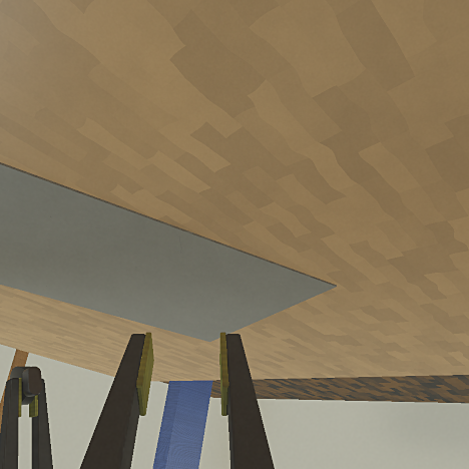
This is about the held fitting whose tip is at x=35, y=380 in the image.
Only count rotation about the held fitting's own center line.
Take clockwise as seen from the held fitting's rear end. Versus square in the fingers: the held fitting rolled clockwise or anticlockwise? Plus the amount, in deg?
3° clockwise
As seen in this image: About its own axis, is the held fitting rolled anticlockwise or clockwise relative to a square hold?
Anticlockwise
